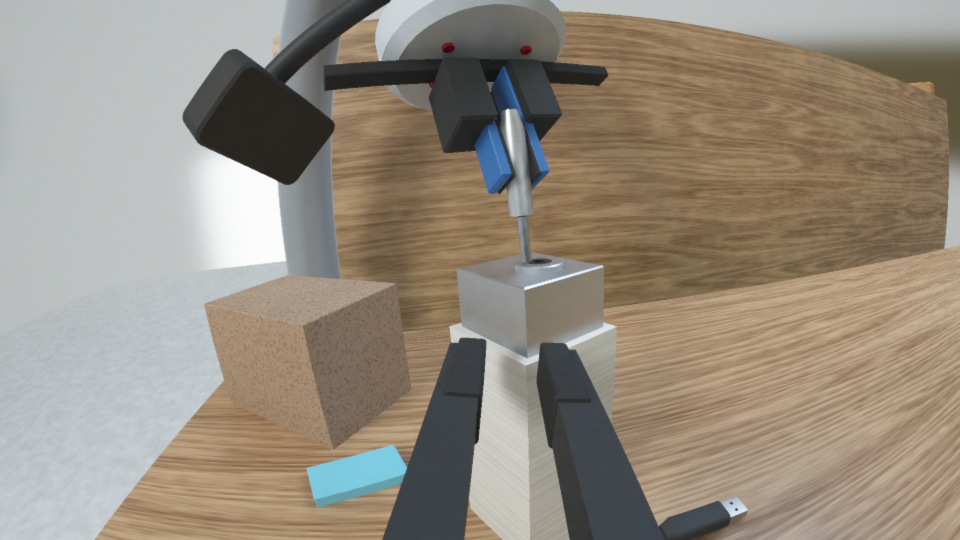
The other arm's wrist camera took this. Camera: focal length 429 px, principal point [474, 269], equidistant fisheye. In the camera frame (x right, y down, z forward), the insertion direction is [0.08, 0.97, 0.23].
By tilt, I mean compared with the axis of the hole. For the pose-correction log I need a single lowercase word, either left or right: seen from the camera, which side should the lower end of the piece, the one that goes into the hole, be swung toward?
left
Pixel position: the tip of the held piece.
[526, 262]
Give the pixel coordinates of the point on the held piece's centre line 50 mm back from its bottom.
[512, 129]
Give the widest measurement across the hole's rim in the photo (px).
12 px
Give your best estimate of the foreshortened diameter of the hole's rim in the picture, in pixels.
3 px
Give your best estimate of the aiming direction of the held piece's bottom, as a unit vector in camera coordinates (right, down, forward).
[0.12, 0.98, 0.18]
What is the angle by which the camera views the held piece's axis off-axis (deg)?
79.9°
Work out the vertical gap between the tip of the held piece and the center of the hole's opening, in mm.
0.2 mm
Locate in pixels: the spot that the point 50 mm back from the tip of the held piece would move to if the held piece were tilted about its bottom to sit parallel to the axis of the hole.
[517, 128]
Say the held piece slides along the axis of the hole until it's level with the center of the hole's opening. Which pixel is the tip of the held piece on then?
[526, 263]
